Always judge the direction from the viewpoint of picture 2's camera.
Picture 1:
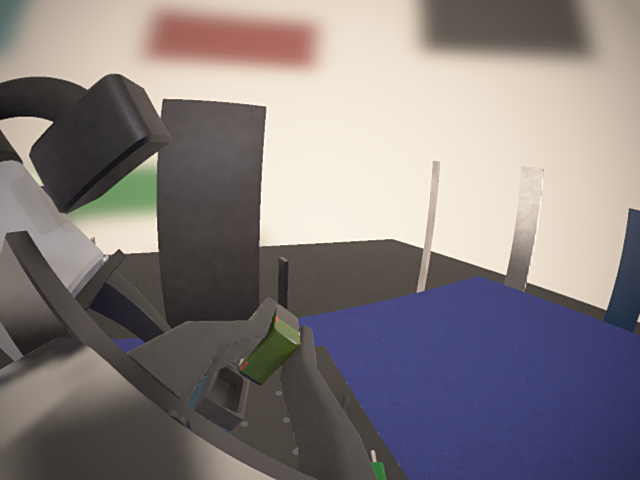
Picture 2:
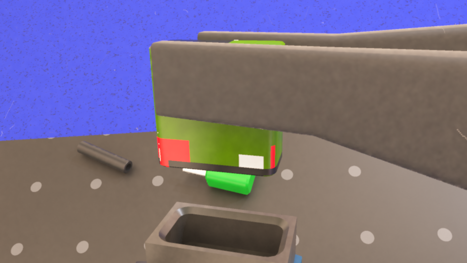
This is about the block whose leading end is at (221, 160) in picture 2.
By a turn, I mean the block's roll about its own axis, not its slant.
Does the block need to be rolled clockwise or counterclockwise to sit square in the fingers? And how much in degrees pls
5° clockwise
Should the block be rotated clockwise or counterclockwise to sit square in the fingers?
clockwise
